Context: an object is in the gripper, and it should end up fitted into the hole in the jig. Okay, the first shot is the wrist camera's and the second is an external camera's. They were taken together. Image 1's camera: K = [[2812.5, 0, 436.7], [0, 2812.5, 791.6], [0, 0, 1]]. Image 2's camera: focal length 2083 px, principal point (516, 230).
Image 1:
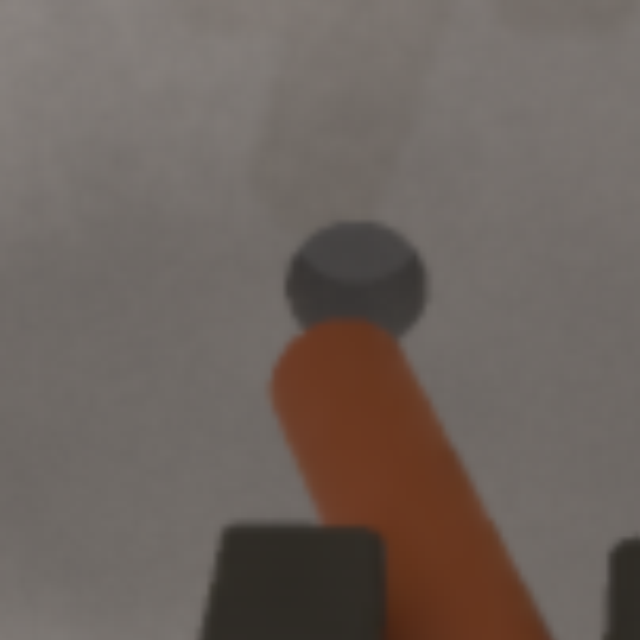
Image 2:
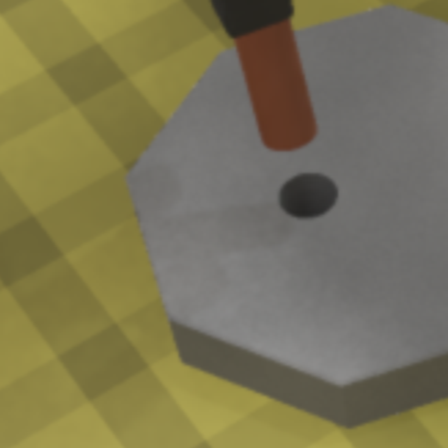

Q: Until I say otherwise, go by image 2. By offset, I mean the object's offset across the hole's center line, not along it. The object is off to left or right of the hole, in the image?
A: Left

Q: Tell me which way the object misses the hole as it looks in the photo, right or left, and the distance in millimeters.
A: Left, 1.0 millimeters

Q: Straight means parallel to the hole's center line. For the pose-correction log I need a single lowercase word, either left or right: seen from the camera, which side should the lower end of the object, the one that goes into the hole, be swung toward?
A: left

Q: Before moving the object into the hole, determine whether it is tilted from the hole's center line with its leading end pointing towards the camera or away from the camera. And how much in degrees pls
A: towards, 12.0°

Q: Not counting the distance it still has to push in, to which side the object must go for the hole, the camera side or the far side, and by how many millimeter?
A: To the far side, 1.3 mm.

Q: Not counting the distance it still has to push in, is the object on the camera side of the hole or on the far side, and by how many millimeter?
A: On the camera side, 1.3 mm.
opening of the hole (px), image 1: (357, 287)
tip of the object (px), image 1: (340, 384)
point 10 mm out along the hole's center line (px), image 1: (357, 355)
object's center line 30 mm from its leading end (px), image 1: (459, 638)
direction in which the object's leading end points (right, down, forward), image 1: [-0.24, -0.56, 0.79]
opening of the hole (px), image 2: (308, 195)
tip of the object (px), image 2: (289, 133)
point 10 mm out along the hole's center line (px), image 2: (300, 154)
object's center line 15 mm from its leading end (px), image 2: (268, 53)
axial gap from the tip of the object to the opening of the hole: 16.8 mm
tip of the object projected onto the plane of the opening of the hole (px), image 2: (302, 203)
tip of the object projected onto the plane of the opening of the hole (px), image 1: (341, 269)

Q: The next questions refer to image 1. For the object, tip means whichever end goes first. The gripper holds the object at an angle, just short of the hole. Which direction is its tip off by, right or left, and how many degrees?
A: Left, 12.4 degrees

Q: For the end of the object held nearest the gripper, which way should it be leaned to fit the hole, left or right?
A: left
